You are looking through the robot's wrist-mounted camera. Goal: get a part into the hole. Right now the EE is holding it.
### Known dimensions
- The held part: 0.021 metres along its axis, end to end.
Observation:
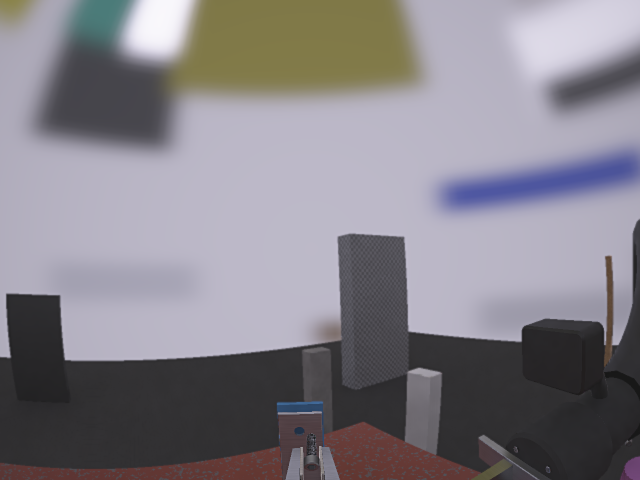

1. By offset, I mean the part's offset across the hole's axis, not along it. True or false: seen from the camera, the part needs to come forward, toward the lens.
False

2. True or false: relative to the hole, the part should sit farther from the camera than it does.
True

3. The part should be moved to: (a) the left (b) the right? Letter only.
a

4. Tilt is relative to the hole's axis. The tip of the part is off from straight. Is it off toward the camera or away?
toward

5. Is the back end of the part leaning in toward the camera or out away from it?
away
